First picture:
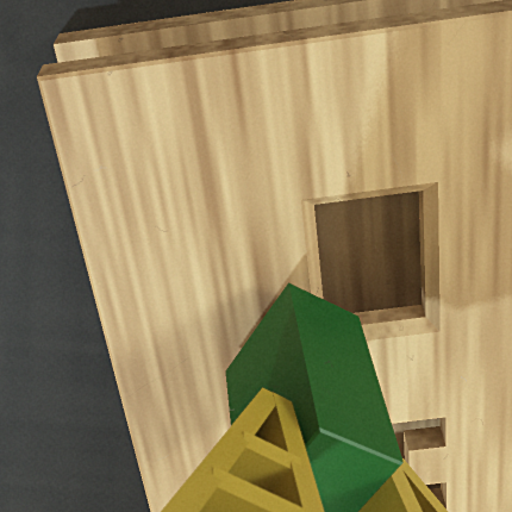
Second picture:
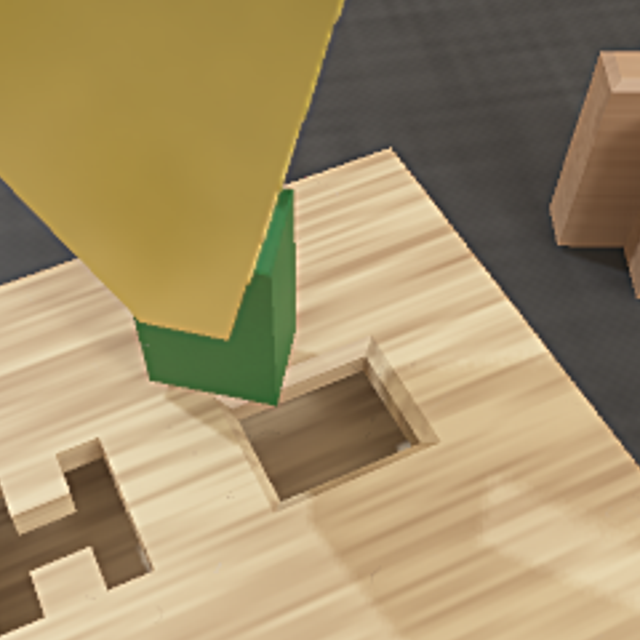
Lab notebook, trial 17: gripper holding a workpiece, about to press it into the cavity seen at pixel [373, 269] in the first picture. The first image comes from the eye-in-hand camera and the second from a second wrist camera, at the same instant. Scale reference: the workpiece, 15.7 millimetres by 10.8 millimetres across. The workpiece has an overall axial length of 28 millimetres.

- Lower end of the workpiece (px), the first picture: [290, 342]
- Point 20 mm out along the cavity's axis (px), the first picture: [398, 355]
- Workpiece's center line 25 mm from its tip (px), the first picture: [316, 475]
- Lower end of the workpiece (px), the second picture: [223, 355]
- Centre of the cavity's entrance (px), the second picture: [325, 419]
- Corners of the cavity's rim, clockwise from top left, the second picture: [231, 402], [366, 348], [422, 436], [280, 496]
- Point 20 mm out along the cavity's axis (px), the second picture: [335, 322]
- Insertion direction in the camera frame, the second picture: [0.05, 0.62, 0.78]
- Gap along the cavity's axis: 3 mm
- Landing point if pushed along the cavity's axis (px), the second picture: [224, 367]
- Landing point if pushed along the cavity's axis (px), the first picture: [289, 332]
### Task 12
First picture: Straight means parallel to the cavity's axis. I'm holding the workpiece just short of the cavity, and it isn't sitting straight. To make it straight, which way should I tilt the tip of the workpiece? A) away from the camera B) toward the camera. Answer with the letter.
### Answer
A
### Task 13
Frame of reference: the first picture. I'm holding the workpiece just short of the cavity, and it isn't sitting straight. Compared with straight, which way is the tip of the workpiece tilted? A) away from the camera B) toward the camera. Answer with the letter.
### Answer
B
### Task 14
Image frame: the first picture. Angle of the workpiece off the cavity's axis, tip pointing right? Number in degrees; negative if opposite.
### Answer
-2
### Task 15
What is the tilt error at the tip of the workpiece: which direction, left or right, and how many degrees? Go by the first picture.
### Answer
Left, 2°
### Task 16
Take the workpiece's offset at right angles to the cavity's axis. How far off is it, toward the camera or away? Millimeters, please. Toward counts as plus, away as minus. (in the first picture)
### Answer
-7 mm
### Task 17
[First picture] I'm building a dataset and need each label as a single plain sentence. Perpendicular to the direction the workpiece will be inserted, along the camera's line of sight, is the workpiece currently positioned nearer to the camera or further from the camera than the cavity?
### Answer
It is positioned further from the camera.
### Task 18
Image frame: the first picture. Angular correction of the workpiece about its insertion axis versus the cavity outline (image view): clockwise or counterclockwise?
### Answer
counterclockwise
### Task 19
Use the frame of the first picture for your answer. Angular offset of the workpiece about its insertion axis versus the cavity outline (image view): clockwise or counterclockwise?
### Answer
clockwise
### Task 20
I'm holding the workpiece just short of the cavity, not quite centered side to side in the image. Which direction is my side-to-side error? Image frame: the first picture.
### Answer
Leftward.
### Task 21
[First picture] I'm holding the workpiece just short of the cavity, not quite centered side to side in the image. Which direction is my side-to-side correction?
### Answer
Rightward.
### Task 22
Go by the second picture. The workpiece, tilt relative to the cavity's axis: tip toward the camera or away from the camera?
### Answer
Away
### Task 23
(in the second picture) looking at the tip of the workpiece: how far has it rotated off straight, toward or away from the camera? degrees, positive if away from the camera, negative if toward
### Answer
+4°
